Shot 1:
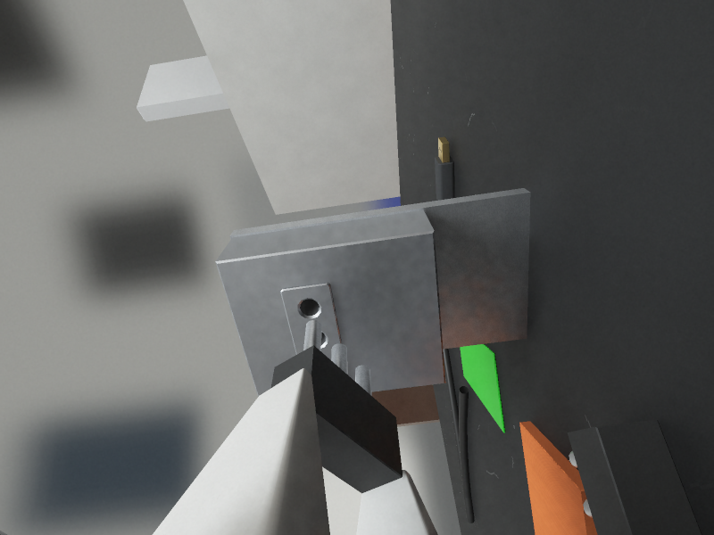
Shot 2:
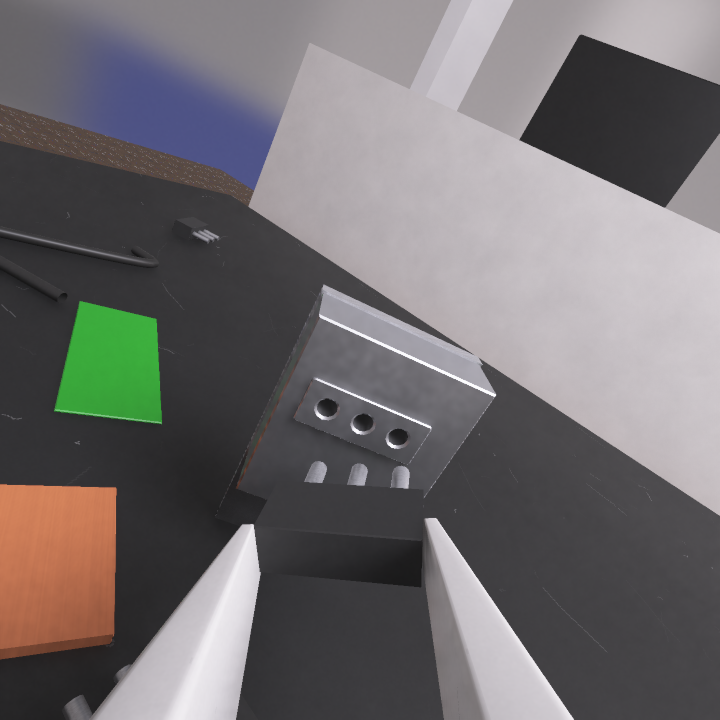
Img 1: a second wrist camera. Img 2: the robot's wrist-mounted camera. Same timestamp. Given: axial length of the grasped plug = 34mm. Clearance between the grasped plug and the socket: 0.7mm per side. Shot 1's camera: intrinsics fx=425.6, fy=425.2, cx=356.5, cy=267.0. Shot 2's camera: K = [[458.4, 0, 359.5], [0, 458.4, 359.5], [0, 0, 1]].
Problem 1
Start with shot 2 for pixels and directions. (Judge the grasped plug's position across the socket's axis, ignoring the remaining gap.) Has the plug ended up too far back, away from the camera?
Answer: Yes
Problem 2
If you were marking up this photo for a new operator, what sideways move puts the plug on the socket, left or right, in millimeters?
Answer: Right, 1.4 mm
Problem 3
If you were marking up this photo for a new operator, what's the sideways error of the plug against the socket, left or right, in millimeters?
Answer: Left, 1.4 mm
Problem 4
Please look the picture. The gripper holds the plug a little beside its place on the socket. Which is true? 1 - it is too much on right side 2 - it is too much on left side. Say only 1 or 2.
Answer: 2
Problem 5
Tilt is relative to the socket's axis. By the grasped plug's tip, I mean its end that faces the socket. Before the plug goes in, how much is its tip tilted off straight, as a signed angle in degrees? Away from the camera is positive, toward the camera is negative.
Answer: +6°
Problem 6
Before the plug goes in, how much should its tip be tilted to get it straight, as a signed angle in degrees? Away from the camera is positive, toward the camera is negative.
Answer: -6°
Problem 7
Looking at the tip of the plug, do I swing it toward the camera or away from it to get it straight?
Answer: Toward
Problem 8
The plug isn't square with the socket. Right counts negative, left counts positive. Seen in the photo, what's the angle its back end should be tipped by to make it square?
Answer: -9°
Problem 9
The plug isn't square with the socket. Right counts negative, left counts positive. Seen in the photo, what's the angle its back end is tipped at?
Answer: 9°
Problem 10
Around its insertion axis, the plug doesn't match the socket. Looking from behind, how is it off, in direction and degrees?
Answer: Counter-clockwise by 28°
